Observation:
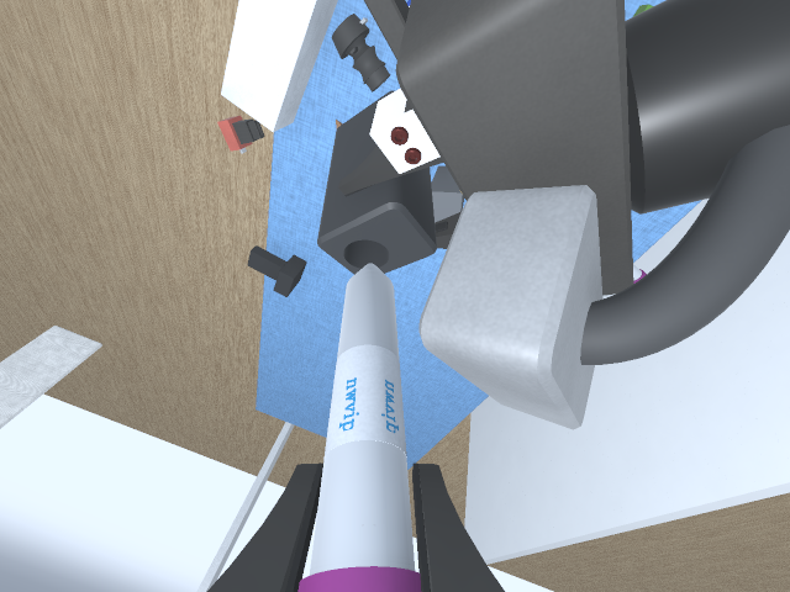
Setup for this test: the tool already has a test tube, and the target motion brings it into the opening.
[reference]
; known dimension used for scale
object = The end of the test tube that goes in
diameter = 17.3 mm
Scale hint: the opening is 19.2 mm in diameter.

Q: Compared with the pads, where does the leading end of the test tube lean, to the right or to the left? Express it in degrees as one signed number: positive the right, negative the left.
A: -2

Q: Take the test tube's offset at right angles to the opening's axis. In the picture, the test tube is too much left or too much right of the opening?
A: Too much right

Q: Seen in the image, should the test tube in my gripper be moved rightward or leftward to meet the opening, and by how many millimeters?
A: Leftward, 2 mm

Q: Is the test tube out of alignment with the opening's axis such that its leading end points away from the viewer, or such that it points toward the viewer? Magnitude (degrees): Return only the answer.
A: 21° away

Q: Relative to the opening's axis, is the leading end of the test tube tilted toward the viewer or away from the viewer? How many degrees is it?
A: 21° away

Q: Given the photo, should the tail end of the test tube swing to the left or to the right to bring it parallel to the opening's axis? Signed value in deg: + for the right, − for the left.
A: -1

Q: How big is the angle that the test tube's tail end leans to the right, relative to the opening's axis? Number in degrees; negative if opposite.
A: 1

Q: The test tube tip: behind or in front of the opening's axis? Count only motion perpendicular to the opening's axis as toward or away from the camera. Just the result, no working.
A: in front

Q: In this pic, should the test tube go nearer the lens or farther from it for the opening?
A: Farther
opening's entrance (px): (366, 255)
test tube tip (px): (370, 267)
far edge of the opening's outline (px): (365, 269)
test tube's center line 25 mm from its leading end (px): (369, 307)
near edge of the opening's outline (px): (367, 240)
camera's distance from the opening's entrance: 13.6 cm
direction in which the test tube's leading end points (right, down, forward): [-0.05, -0.60, 0.80]
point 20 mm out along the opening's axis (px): (364, 295)
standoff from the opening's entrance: 0.8 cm
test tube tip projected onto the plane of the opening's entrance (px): (371, 252)
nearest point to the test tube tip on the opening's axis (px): (365, 270)
